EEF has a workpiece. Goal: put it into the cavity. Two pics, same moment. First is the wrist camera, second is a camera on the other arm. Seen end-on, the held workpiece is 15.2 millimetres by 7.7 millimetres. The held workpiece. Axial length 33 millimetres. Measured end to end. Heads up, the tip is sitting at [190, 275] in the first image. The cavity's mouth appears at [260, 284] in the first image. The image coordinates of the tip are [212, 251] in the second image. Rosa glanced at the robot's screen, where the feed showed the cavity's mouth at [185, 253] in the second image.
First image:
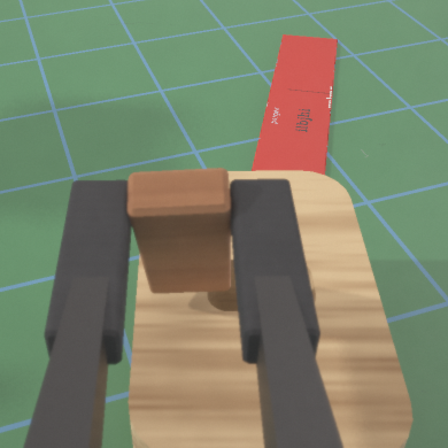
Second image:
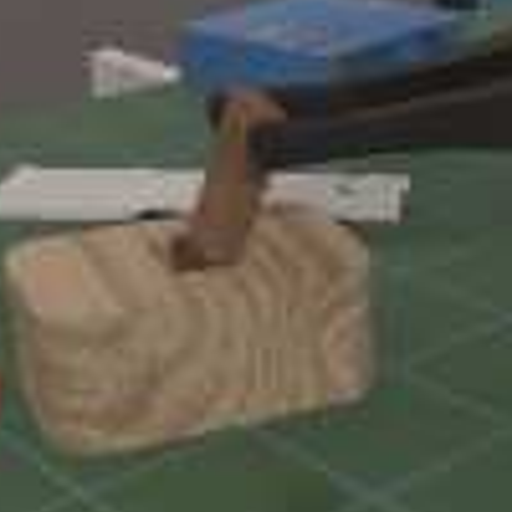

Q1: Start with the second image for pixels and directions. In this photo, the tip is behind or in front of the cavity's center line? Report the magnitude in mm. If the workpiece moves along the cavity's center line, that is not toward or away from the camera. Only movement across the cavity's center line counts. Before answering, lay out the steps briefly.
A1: The second image: tip at [212, 251], cavity at [185, 253]
The first image: tip at [190, 275], cavity at [260, 284]
Let g be the gap along the axis, d the offset away from the second image's camera, and s the offset to the right in the second image
s ≈ 5.7 mm
In the second image it looks 0.0 mm out along the axis: 0.93 g + 0.37 d = 0.0
In the first image it looks -13.4 mm across the axis (right is positive): 0.99 d - 0.12 s = -13.4
Solving: g = 5.1 mm, d = -12.8 mm
Answer: in front, 12.8 mm
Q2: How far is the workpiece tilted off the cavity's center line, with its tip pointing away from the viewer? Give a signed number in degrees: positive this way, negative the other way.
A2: -3
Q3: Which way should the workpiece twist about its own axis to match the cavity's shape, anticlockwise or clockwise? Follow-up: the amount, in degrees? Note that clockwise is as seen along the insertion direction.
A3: clockwise, 1°
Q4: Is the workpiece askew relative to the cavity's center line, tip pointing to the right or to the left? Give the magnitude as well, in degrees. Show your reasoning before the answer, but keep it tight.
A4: Tip at [212, 251]
30 mm back along its center line: [255, 114]
If it were straight, that would be at [203, 110]
The difference has a component of 51.9 px to the right
At about 5.07 px/mm, that's 51.9 / 5.07 = 10.2 mm
Its top leans asin(10.2 / 30) = 20° that way, so its tip points to the left
Answer: left, 20°
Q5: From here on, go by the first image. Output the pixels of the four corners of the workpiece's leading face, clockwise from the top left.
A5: [155, 262], [224, 259], [226, 288], [155, 290]
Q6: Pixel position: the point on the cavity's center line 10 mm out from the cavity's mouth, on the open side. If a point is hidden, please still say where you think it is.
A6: [263, 248]
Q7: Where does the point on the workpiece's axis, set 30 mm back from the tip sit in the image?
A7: [179, 199]
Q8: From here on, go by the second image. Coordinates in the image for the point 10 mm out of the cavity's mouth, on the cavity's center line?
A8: [182, 209]
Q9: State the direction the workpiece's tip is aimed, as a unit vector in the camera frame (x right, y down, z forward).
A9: [-0.32, 0.90, 0.29]
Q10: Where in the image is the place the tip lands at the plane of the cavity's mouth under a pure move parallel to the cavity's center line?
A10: [214, 274]
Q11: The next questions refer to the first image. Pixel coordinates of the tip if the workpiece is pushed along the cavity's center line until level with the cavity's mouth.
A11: [190, 292]
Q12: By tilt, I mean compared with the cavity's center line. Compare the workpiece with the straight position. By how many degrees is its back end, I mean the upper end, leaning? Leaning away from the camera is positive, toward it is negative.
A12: -20°
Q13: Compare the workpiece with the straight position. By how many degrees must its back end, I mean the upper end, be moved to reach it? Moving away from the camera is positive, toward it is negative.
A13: +20°
